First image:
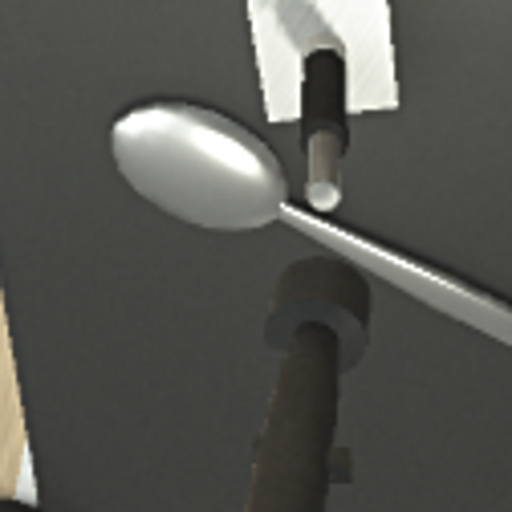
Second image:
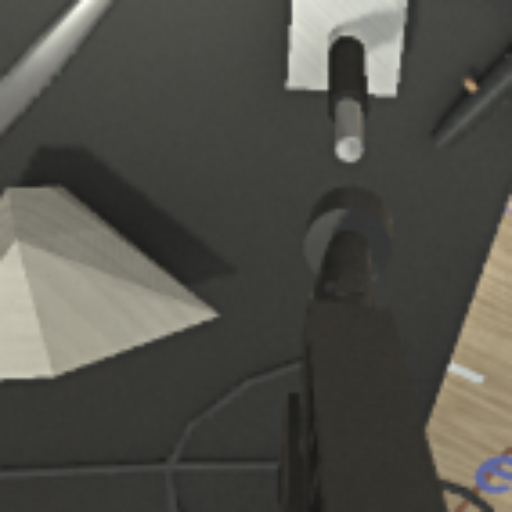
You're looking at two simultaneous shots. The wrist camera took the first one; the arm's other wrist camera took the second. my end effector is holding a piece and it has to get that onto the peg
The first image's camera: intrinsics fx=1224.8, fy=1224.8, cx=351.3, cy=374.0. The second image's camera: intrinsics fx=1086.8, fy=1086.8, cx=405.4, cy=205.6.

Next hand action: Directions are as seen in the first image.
Swing the piece's rear end 6° to the right and 4° nearer to the camera, pivoting on its leading end. Then guide it straight on.
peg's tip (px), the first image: (324,197)
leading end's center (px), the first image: (323,295)
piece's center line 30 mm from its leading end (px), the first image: (296,450)
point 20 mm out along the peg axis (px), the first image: (324,267)
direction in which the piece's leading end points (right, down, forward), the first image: [0.09, -0.67, 0.74]
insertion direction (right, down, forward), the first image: [-0.02, -0.61, 0.79]
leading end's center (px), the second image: (350,223)
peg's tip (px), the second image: (349,150)
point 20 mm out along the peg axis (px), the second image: (350,204)
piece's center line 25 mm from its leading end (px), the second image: (343,294)
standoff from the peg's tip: 27 mm
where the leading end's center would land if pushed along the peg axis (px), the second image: (348,149)
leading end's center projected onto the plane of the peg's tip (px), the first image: (323,198)
